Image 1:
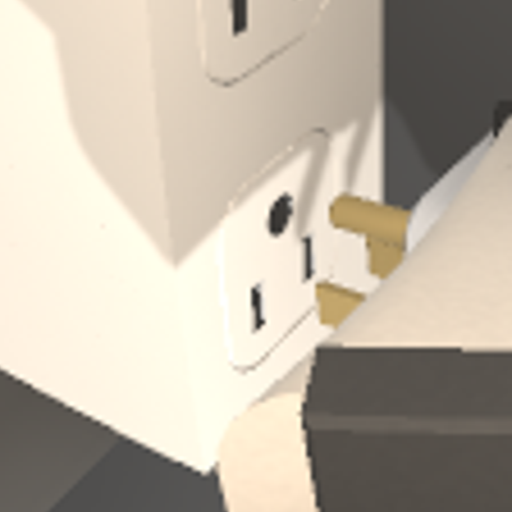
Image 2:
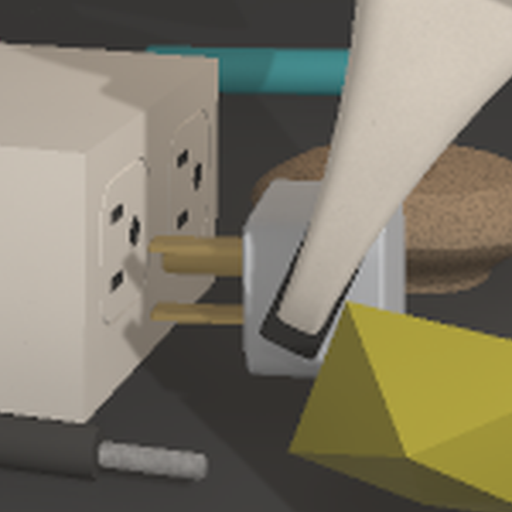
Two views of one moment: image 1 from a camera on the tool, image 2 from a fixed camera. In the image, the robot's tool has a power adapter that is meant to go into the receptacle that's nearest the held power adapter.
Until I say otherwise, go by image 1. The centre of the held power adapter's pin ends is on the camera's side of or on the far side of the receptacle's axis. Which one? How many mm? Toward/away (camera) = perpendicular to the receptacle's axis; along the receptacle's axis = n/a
far side, 4 mm
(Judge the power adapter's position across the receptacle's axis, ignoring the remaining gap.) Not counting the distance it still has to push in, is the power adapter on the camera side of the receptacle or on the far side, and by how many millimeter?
On the far side, 4 mm.
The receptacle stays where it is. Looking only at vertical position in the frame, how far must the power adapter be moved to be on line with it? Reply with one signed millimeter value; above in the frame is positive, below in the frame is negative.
-3 mm
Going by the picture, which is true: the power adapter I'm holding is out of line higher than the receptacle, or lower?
higher
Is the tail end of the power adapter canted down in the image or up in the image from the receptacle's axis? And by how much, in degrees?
up, 1.9°
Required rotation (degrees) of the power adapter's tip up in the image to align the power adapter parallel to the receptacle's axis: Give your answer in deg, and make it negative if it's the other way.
1.9
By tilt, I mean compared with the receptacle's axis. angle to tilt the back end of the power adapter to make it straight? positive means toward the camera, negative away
-4.8°
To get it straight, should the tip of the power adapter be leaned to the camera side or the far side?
Lean it 4.8° to the camera side.
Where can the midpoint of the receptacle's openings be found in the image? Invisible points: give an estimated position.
[282, 250]
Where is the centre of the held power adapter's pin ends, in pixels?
[340, 245]
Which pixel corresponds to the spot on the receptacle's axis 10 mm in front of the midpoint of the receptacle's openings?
[346, 273]
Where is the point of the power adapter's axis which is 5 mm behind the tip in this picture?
[371, 255]
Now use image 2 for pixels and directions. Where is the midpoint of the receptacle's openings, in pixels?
[125, 240]
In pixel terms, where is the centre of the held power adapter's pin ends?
[157, 269]
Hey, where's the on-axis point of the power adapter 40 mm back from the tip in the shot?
[378, 278]
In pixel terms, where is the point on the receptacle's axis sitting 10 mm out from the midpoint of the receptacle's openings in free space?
[177, 245]
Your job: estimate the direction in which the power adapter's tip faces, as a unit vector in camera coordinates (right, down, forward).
[-0.96, 0.00, 0.29]
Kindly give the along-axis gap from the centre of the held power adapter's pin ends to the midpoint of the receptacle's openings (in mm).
6 mm
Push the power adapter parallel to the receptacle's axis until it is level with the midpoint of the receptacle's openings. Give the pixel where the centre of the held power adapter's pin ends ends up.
[125, 265]
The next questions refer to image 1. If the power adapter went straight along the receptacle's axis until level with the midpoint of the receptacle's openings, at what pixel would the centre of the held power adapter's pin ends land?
[302, 232]
